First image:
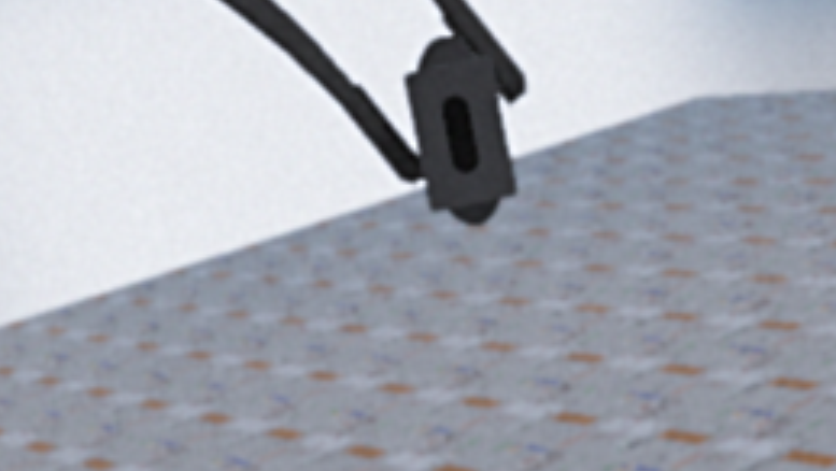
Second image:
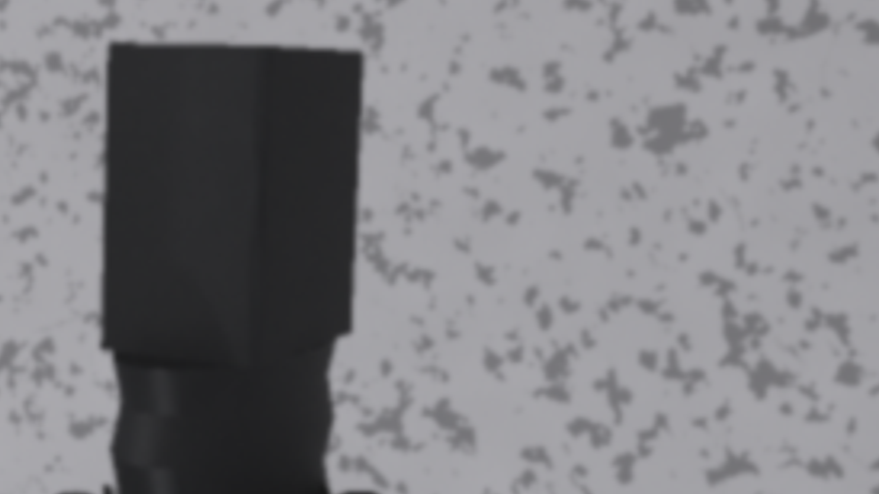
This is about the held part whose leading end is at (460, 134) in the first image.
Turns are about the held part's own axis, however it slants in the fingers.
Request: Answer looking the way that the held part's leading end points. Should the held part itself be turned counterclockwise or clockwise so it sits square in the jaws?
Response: clockwise
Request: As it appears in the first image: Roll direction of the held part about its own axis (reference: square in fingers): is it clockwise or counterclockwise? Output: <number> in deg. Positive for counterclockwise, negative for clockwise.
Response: -27
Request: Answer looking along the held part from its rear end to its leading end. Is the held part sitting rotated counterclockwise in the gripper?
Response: yes
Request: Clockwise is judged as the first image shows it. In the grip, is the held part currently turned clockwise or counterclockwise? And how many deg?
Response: clockwise, 27°
